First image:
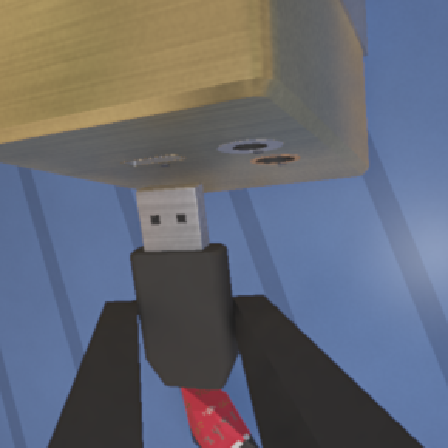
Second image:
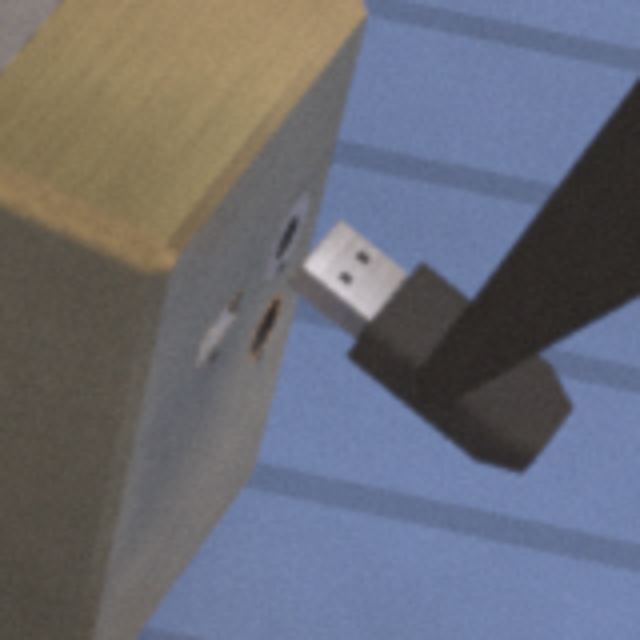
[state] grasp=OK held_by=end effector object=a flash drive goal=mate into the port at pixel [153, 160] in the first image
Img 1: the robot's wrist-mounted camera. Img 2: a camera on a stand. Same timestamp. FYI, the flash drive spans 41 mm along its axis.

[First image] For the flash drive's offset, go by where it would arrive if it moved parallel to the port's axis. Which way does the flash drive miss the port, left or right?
right
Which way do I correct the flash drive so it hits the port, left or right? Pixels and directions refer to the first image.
left
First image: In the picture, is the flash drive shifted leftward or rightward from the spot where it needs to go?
It's shifted rightward.
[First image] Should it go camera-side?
No.
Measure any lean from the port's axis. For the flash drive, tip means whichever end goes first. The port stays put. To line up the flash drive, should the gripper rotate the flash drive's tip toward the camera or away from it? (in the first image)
Rotate the tip 17° away from the camera.
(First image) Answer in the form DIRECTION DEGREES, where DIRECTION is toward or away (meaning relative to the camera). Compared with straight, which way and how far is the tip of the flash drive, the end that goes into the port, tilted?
toward 17
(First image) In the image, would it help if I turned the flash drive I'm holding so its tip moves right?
Yes
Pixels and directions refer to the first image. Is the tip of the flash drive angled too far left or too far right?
Too far left
